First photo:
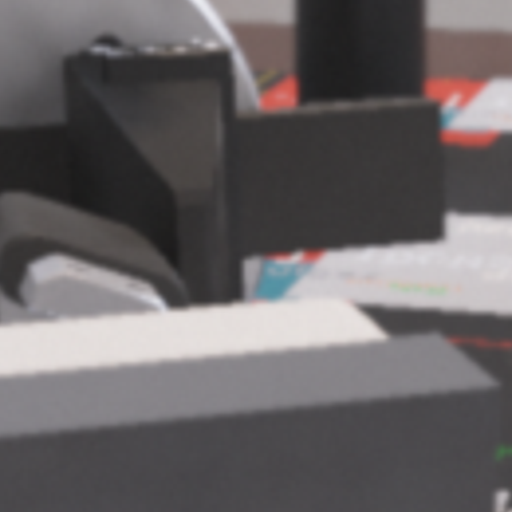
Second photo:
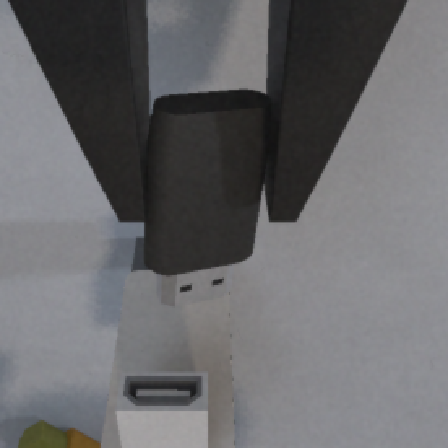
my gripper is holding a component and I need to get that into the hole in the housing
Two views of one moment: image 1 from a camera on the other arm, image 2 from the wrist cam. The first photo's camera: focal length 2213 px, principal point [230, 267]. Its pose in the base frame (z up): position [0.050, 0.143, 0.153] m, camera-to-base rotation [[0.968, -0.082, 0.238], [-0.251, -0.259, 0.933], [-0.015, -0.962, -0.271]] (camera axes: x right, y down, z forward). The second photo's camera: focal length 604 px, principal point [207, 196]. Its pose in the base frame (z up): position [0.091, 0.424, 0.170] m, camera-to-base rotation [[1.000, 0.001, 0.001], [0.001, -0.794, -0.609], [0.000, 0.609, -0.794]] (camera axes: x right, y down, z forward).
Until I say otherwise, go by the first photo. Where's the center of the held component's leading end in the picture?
[104, 308]
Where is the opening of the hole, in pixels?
[84, 389]
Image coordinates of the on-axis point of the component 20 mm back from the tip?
[82, 270]
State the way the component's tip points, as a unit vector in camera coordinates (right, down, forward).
[0.17, 0.18, -0.97]
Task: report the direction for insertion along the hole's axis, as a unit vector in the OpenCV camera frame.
[0.25, 0.26, -0.93]
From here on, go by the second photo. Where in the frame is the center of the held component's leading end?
[195, 294]
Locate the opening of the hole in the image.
[163, 391]
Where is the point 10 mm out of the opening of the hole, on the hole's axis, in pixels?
[160, 361]
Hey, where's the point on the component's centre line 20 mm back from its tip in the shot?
[204, 204]
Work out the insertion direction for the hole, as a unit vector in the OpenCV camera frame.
[0.00, 0.79, 0.61]
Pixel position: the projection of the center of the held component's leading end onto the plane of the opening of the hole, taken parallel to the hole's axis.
[197, 384]
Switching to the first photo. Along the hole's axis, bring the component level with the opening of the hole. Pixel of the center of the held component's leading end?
[170, 399]
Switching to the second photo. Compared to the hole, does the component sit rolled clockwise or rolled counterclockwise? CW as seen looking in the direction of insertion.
Counterclockwise
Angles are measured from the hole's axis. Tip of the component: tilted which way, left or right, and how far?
5° to the left
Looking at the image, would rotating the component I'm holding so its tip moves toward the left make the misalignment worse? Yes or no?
Yes
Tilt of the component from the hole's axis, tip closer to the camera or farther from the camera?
Closer
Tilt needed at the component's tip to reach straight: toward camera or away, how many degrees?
Away, 5°
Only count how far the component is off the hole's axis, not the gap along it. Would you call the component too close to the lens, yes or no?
No
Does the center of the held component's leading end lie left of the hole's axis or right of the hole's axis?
Right
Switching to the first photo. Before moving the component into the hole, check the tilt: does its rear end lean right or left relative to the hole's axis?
Right
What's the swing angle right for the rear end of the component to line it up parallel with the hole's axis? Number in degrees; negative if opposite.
-5
